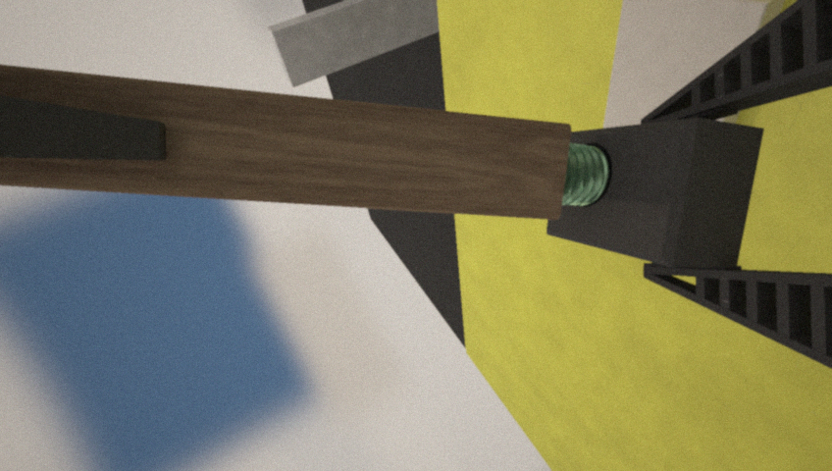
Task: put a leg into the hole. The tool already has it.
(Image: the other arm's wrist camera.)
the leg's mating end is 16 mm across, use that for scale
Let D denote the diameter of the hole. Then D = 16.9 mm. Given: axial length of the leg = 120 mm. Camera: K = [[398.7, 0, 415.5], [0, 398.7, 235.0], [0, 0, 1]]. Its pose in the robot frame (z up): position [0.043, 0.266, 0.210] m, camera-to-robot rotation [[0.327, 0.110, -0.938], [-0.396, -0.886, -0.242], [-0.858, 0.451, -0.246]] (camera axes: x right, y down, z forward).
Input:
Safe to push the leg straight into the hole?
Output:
Yes. It's lined up and straight, so guide it straight in.

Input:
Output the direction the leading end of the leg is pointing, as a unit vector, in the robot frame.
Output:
[0.00, -0.47, -0.88]

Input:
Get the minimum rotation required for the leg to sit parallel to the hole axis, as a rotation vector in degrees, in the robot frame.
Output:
[0, 0, 0]

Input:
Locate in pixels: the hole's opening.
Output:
(587, 175)

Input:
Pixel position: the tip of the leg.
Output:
(587, 176)

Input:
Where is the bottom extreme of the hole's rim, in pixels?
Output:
(582, 206)

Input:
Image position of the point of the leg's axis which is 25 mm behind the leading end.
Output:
(505, 169)

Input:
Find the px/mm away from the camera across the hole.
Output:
2.7

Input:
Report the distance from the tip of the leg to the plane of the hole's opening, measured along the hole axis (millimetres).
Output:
0.2

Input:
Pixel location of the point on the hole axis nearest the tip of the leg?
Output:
(586, 175)

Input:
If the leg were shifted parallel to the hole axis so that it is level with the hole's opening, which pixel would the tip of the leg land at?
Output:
(587, 176)

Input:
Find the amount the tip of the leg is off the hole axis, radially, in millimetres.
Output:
0.4
